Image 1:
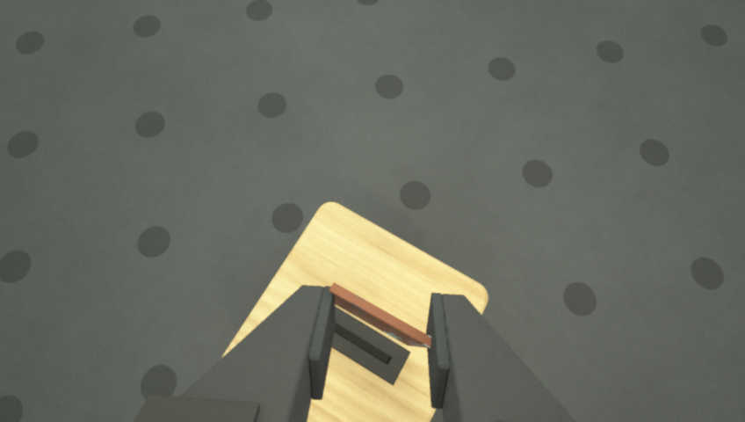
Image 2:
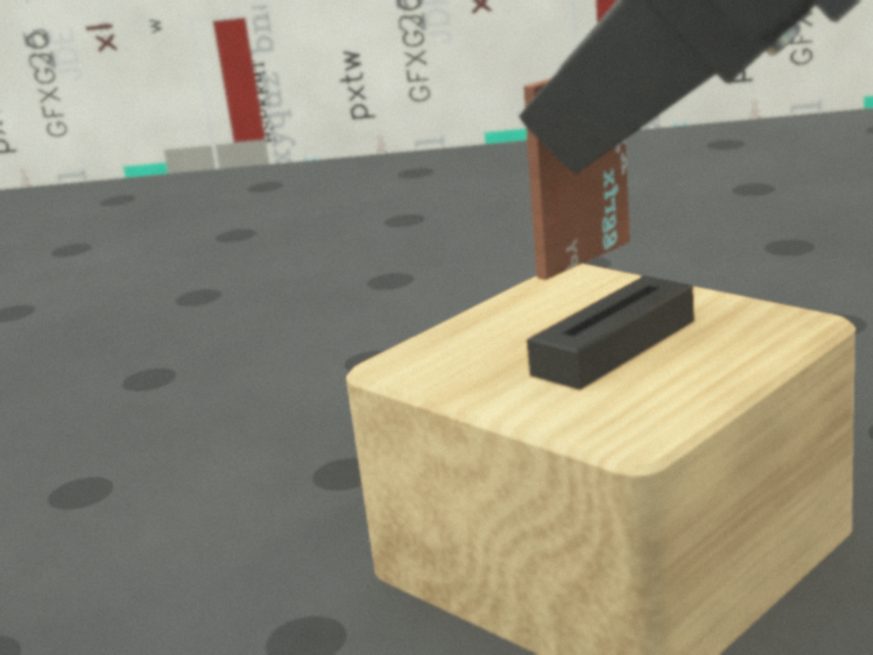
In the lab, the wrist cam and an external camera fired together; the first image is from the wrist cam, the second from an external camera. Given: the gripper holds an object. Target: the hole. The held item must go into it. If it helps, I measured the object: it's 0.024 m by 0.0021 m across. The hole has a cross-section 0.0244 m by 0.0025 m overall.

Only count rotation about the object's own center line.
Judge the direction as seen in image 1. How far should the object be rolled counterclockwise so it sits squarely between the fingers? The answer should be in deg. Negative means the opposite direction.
25

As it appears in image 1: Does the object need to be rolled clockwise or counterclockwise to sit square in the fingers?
counterclockwise
